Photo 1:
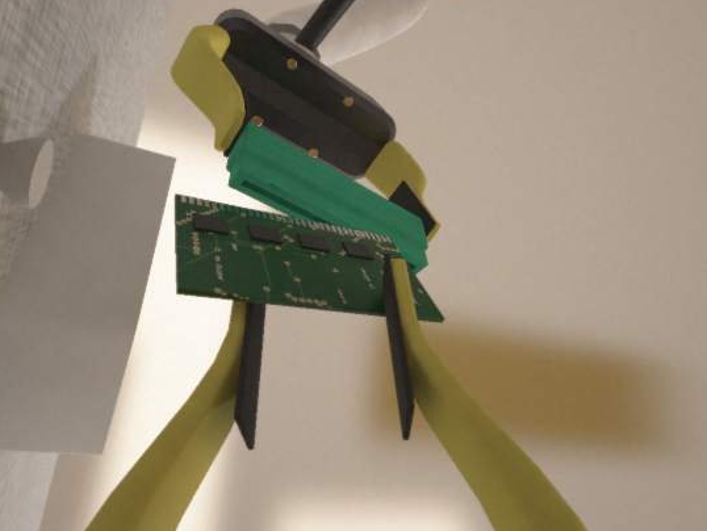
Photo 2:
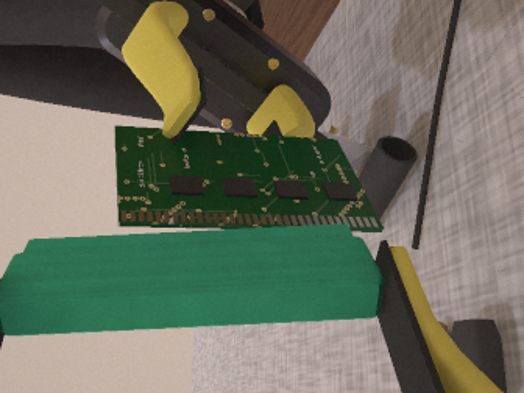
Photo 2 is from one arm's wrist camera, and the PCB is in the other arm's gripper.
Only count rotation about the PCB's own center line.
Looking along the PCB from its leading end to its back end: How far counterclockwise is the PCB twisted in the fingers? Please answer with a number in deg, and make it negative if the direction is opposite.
26
